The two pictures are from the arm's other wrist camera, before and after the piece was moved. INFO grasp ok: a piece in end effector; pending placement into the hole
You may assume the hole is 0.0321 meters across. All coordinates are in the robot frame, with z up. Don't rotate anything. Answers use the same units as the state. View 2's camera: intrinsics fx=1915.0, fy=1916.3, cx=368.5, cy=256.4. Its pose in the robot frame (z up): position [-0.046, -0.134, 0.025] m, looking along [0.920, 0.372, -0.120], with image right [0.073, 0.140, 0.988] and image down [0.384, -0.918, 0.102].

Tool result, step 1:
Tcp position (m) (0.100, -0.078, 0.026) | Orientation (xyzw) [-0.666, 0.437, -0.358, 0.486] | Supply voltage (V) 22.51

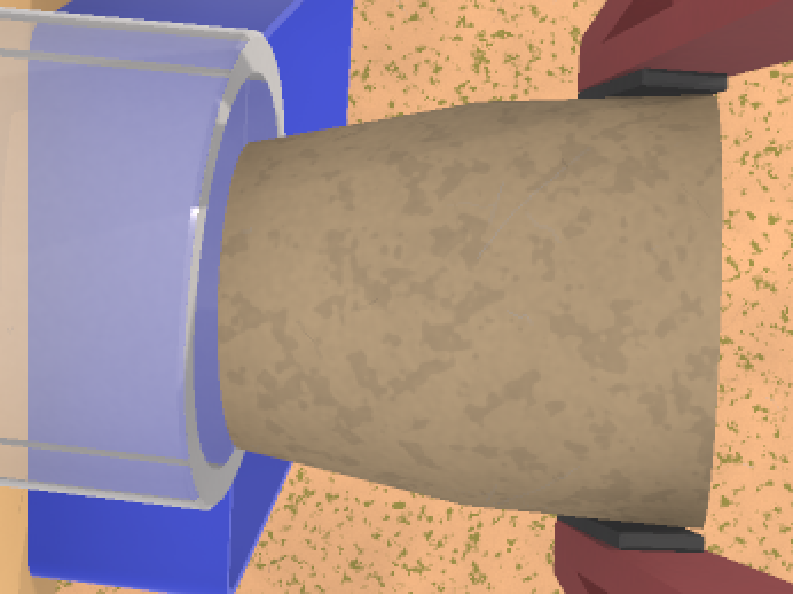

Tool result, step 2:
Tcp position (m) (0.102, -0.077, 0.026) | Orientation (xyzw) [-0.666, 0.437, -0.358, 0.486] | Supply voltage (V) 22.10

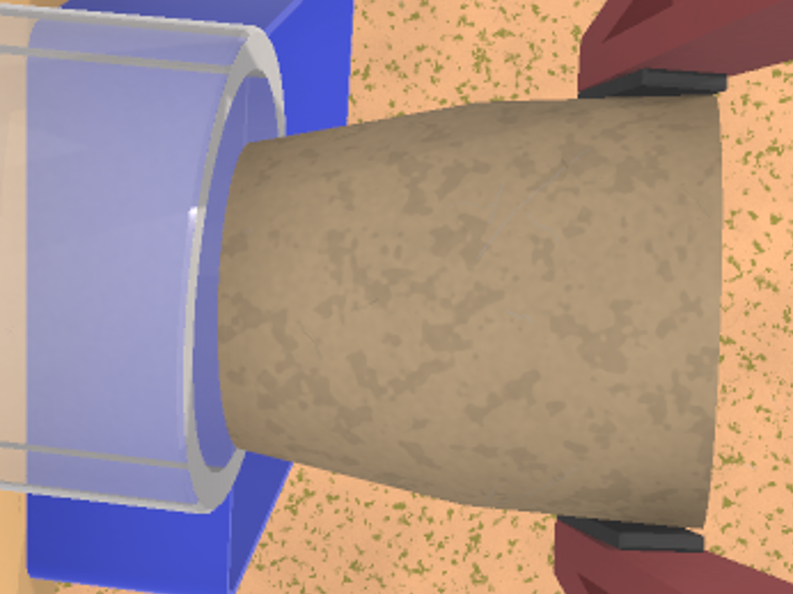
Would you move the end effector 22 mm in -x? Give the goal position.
(0.080, -0.077, 0.026)
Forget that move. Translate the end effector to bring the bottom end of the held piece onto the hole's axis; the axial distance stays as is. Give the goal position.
(0.102, -0.075, 0.026)
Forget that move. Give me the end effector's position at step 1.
(0.100, -0.078, 0.026)
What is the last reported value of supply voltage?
22.10 V
